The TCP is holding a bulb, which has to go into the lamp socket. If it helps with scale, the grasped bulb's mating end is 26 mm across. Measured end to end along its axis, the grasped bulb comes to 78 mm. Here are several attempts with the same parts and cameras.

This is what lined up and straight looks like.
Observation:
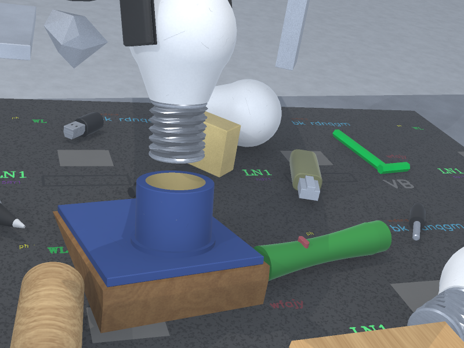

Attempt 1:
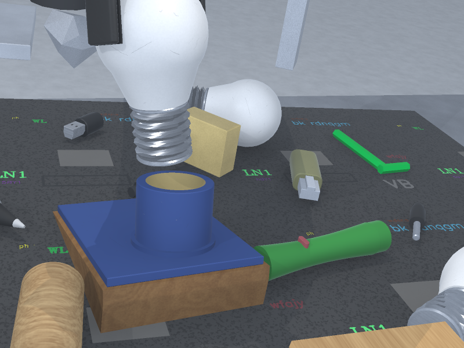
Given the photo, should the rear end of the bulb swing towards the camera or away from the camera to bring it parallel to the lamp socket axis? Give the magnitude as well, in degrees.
away, 9 deg

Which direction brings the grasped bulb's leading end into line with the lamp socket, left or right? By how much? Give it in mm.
right, 5.4 mm

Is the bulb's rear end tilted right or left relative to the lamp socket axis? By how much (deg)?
left, 7 deg

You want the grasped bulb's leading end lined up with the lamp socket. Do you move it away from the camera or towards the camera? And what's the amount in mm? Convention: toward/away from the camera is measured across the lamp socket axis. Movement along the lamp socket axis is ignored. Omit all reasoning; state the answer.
away, 1.3 mm

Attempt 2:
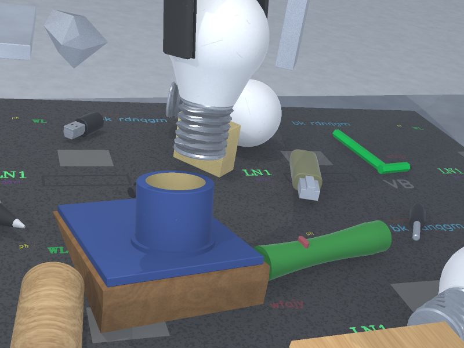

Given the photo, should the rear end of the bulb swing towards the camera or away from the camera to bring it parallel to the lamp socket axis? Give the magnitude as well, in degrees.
away, 4 deg

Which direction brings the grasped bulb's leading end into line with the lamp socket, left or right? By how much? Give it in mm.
left, 10.3 mm

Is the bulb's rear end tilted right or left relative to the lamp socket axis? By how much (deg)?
right, 6 deg

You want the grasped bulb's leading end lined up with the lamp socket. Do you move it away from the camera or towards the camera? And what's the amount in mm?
towards, 17.0 mm

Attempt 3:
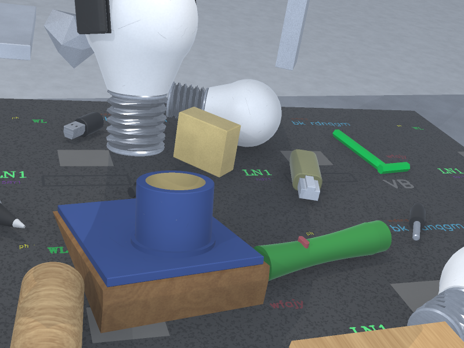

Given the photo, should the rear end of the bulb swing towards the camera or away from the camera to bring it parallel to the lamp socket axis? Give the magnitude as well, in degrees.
away, 2 deg

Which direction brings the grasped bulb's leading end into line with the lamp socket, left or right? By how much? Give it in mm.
right, 18.2 mm

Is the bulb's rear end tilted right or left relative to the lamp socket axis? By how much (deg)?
right, 1 deg

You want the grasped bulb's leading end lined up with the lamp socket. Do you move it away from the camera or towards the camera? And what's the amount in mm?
away, 5.6 mm

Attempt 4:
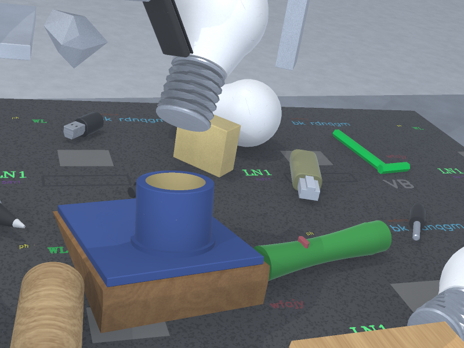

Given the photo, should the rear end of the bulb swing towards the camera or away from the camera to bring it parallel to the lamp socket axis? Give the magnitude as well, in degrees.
towards, 29 deg

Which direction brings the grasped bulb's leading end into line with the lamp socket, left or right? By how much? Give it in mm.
left, 1.9 mm

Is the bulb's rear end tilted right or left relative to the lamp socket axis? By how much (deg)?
right, 15 deg

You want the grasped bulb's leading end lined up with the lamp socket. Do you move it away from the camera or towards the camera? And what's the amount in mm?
away, 1.6 mm

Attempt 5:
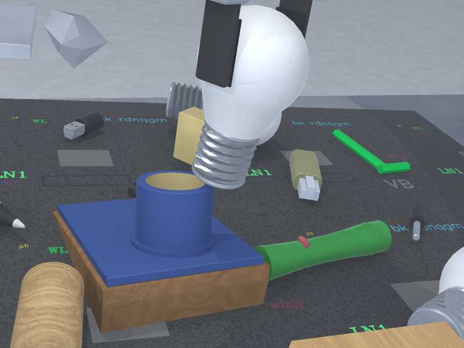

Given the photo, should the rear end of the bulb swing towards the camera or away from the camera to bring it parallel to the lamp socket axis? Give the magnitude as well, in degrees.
away, 13 deg

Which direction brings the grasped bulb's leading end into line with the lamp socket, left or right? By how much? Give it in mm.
left, 19.0 mm

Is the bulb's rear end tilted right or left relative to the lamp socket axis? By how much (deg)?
right, 12 deg

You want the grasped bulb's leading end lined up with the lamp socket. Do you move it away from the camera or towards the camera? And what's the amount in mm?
towards, 0.8 mm

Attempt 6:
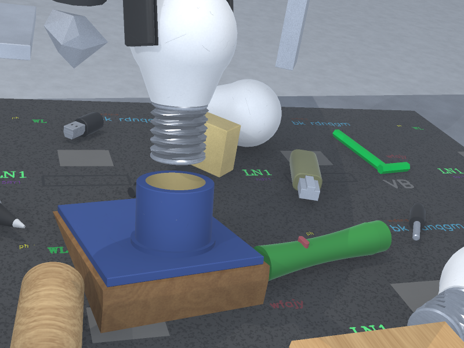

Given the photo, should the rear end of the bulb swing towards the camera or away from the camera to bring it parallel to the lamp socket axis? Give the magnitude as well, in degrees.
0 deg

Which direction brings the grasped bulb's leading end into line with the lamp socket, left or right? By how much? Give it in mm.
left, 0.5 mm

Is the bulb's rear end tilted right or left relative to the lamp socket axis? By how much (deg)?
0 deg

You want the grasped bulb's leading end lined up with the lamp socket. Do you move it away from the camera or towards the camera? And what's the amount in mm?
towards, 2.4 mm

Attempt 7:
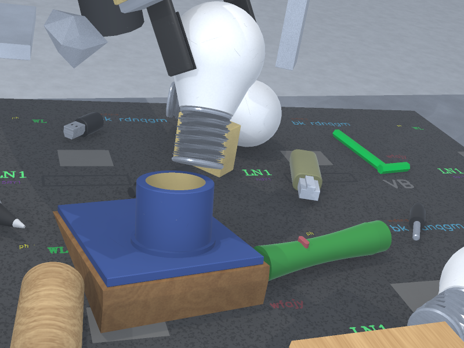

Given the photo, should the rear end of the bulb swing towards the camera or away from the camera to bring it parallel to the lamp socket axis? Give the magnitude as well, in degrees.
towards, 18 deg

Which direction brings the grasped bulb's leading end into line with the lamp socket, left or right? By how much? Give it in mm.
left, 9.7 mm

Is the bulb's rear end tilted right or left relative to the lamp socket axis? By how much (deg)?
right, 7 deg

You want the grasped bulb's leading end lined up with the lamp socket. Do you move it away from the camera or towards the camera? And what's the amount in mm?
towards, 14.4 mm
